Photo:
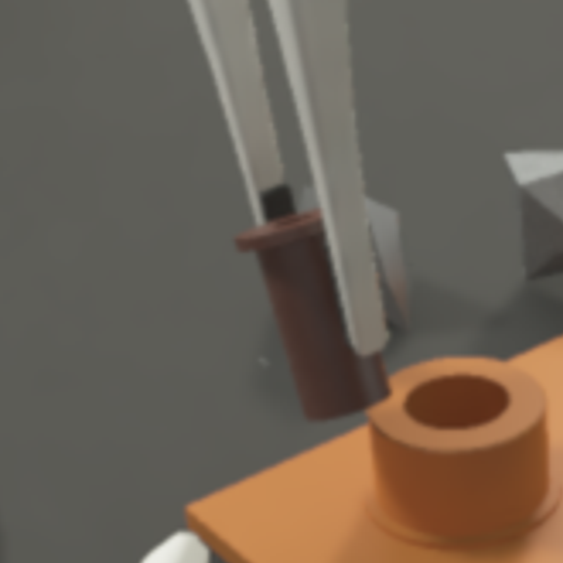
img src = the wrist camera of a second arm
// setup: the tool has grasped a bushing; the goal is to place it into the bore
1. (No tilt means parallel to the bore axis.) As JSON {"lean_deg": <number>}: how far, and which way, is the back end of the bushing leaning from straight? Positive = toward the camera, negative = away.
{"lean_deg": -18.5}

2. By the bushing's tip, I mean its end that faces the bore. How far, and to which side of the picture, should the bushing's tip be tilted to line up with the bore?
11.3° to the left

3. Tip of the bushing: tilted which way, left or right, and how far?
11.3° to the right

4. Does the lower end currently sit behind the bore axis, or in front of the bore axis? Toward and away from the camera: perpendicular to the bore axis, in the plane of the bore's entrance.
In front

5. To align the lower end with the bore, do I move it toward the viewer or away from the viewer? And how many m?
Away, 0.0067 m

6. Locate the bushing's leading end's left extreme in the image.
(305, 418)

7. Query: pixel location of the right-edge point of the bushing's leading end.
(392, 393)

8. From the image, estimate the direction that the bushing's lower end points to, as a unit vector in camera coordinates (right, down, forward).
[0.27, 0.95, 0.16]

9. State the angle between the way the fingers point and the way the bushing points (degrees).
21.5°

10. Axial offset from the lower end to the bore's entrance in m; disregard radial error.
0.0050 m

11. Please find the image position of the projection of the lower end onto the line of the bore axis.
(455, 374)

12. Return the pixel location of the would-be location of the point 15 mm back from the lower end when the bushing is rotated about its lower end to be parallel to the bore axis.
(340, 319)

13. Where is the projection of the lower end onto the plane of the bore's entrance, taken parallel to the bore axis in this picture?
(351, 433)
